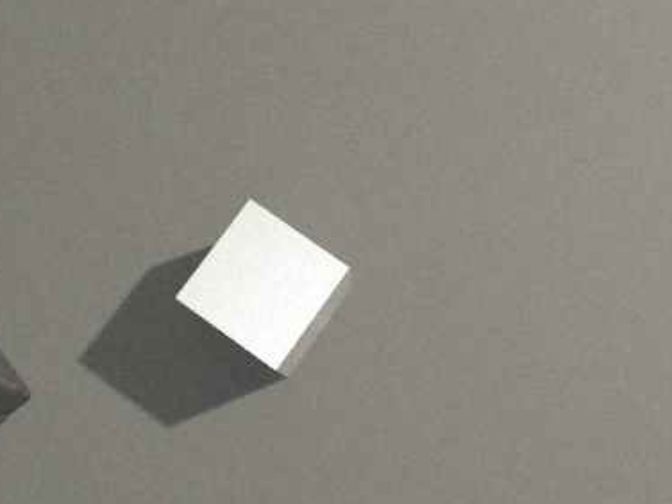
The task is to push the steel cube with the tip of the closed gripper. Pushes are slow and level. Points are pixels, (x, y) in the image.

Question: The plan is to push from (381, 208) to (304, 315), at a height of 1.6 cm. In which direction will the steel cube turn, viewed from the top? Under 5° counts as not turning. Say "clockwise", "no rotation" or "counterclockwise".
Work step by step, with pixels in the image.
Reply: In the image, it goes mostly down.
The center of mass is at (269, 292).
The push's line passes right of the center of mass.
Pushing down, right of the center of mass, turns it clockwise.
Answer: clockwise
